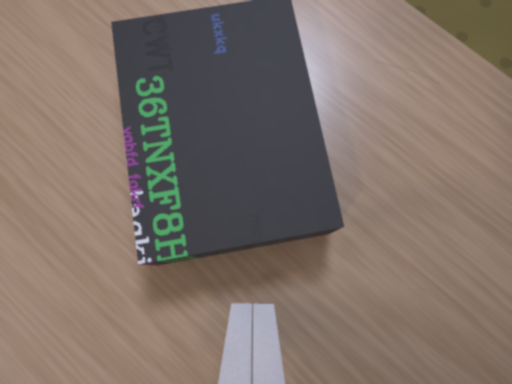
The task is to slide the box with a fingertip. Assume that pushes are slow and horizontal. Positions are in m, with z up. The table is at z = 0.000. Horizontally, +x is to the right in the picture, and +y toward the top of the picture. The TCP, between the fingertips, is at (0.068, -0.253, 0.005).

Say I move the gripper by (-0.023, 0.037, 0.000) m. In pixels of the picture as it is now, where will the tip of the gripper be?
(187, 210)

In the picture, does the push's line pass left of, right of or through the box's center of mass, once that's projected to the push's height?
Left of it

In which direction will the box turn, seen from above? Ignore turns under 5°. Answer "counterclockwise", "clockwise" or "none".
clockwise

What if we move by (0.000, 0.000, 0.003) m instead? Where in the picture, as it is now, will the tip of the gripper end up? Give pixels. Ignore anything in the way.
(252, 320)
